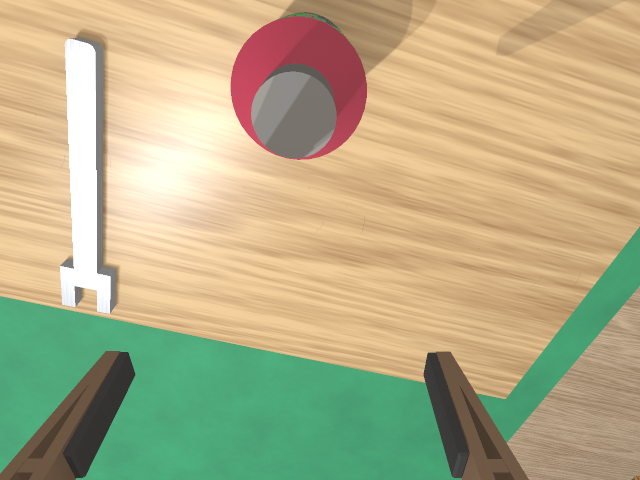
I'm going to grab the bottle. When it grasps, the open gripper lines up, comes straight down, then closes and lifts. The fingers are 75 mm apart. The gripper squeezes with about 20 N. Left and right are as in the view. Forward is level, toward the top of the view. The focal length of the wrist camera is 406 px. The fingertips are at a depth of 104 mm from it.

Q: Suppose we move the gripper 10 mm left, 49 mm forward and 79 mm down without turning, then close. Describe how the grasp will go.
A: It's held firmly, and lifts cleanly.

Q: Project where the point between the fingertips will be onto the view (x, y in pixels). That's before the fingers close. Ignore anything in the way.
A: [262, 99]

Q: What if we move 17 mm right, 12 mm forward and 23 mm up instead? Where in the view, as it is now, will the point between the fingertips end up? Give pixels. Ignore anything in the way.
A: [353, 412]

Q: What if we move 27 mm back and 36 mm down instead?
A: [291, 339]

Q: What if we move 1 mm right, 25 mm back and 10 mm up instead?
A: [284, 460]

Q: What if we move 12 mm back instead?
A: [281, 394]

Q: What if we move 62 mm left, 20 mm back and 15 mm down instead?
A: [88, 372]

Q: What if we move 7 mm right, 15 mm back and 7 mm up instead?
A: [306, 424]

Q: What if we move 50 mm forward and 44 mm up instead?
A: [217, 346]
